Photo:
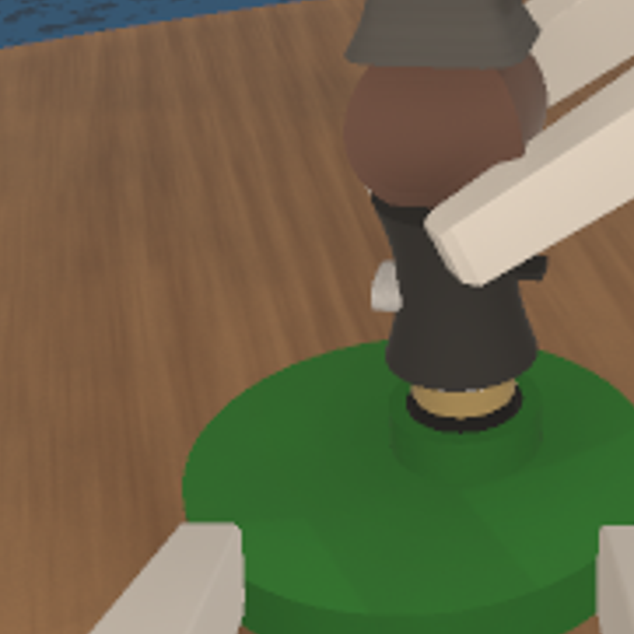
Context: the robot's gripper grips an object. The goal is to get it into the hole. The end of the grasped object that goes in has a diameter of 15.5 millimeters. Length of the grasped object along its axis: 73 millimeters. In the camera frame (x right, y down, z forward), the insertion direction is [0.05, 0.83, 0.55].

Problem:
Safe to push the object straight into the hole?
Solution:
Yes. It's lined up and straight, so slide it straight in.
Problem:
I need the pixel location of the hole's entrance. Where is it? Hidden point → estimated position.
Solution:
(464, 400)
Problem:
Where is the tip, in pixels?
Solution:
(463, 390)
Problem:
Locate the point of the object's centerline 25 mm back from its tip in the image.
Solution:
(455, 239)
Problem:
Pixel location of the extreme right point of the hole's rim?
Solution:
(517, 397)
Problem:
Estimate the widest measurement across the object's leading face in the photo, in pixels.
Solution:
98
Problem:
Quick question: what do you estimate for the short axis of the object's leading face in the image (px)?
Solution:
53
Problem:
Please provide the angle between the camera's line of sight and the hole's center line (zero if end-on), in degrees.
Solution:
57
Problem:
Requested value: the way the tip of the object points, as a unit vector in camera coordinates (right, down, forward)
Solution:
[0.05, 0.83, 0.55]
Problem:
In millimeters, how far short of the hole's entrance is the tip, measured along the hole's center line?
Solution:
2 mm
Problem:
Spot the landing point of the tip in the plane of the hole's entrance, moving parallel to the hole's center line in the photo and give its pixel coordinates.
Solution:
(464, 400)
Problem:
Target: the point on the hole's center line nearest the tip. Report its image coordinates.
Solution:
(463, 390)
